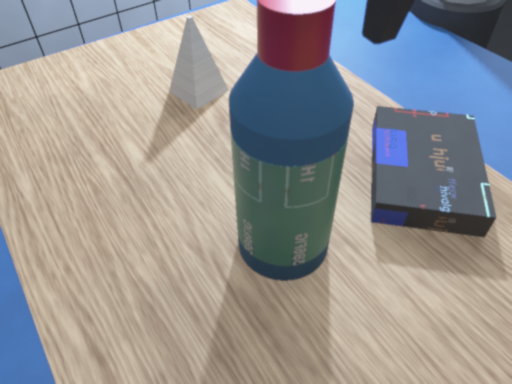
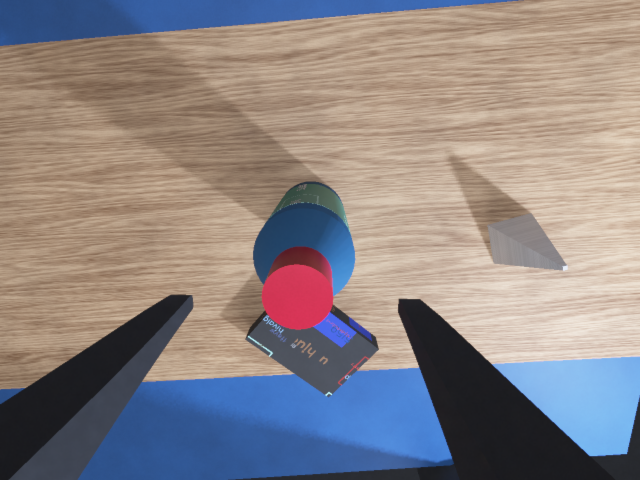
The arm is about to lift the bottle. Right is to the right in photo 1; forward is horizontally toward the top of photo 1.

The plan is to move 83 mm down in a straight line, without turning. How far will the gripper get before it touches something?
All the way
